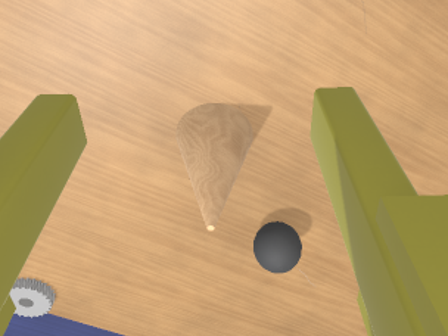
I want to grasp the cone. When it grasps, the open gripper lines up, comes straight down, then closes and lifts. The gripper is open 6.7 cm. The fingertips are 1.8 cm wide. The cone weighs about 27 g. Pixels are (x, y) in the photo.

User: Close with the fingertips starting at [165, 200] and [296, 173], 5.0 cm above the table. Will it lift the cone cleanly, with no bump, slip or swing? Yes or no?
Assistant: Yes
